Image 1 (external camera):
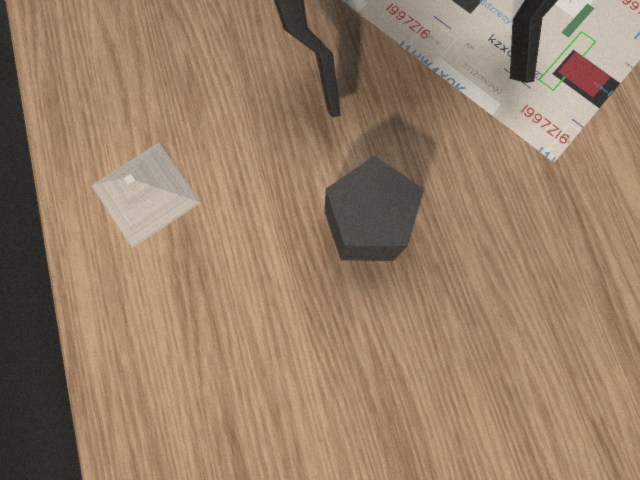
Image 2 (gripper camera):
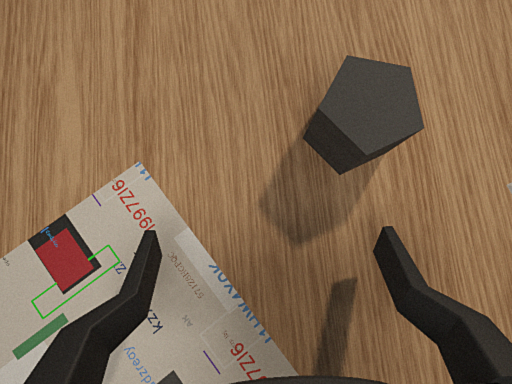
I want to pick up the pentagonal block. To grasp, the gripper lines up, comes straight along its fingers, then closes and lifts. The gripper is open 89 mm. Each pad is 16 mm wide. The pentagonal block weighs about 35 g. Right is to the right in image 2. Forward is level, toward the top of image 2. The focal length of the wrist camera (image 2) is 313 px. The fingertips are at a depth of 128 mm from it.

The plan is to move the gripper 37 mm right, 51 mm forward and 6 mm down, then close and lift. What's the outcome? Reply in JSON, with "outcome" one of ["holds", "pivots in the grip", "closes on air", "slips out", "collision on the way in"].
{"outcome": "holds"}

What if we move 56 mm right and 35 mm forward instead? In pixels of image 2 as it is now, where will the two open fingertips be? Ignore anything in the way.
[296, 161] and [499, 159]

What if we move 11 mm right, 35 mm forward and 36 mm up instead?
[169, 127] and [450, 126]
